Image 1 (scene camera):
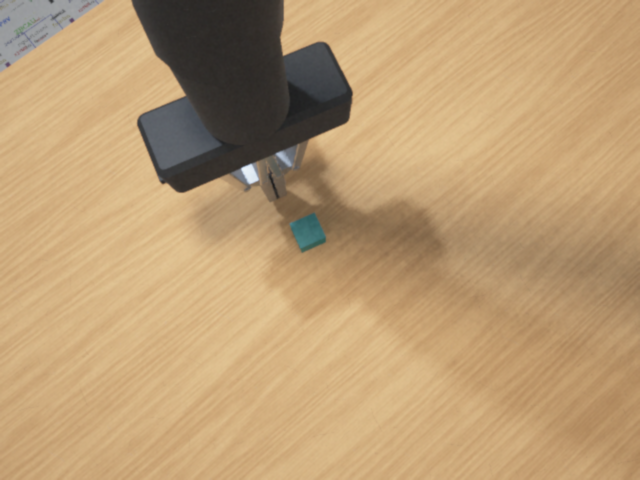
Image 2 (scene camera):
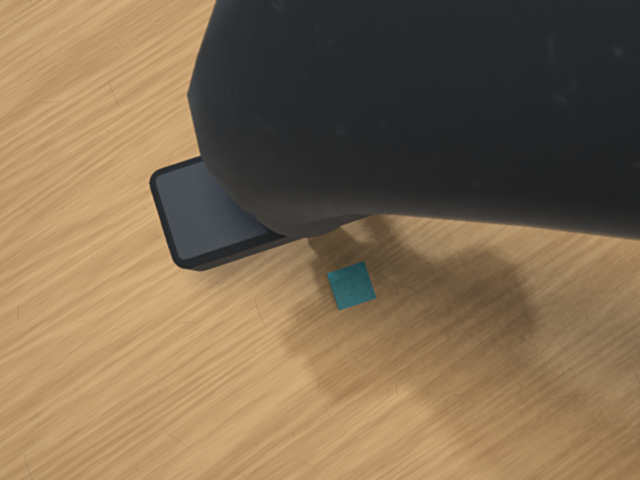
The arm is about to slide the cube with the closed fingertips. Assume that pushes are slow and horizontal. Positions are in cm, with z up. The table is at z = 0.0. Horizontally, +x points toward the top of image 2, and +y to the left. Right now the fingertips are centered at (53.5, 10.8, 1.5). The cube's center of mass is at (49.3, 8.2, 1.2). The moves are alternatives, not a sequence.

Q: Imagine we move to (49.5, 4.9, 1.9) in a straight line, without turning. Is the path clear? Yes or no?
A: No

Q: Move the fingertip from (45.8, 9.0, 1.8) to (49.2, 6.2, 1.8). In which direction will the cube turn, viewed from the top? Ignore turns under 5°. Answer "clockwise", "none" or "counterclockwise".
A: counterclockwise

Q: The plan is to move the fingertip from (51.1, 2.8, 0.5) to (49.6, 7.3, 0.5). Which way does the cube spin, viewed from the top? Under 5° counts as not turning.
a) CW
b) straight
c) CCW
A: b

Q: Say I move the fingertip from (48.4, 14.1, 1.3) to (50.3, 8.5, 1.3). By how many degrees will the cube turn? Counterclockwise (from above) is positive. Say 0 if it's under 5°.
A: -32

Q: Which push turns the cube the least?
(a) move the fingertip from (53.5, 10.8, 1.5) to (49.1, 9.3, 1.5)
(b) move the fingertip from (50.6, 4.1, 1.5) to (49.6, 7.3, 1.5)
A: (b)
